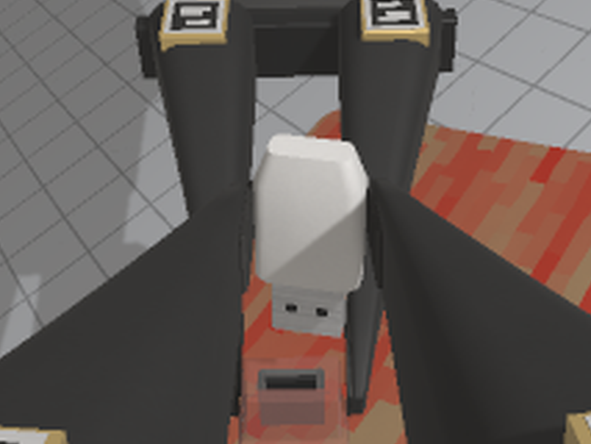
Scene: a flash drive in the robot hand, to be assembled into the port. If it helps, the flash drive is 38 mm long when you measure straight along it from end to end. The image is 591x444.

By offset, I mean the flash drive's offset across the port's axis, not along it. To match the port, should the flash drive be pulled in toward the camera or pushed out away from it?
Pushed out
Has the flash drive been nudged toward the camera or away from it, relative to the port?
Toward it
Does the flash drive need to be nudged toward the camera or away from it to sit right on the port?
Away from it
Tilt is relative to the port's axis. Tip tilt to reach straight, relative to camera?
6° away from the camera.
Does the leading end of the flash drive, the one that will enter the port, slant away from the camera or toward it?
toward
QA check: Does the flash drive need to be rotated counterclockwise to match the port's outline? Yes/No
Yes
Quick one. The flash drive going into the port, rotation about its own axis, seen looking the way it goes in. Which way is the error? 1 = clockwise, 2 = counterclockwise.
1
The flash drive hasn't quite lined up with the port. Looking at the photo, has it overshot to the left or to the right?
It has overshot to the right.
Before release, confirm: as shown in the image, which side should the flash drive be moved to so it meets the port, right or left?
Left
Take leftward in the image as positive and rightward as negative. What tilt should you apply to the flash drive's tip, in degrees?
-2°
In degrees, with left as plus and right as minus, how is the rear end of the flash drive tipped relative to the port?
-2°
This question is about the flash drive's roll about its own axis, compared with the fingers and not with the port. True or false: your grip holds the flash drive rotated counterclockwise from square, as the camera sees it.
False
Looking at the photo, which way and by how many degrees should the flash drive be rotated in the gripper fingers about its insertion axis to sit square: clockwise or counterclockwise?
counterclockwise, 13°
